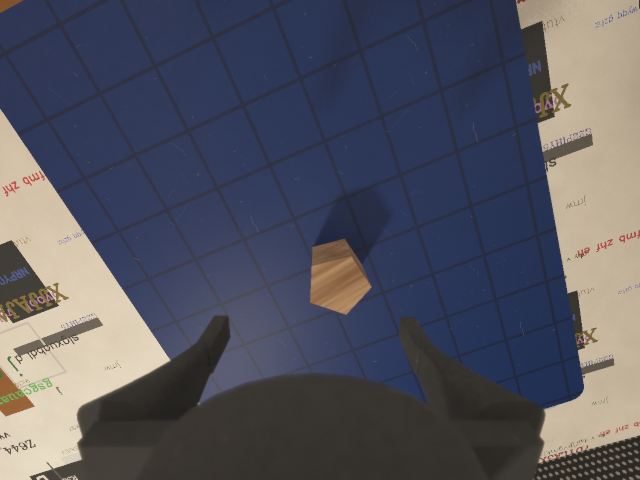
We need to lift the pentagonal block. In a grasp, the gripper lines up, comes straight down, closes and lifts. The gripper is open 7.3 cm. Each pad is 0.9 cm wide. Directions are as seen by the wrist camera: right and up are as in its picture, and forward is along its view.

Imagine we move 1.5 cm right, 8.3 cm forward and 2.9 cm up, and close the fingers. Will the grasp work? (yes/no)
yes

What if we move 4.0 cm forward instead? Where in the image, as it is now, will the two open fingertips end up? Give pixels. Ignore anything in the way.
(252, 304) and (379, 305)
